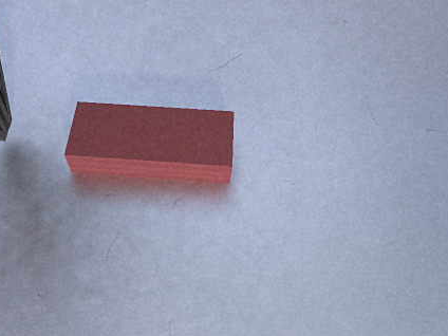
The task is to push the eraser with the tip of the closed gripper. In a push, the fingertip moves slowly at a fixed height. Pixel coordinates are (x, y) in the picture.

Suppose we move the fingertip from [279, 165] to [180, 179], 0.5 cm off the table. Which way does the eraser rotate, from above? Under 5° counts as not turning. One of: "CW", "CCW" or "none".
CW
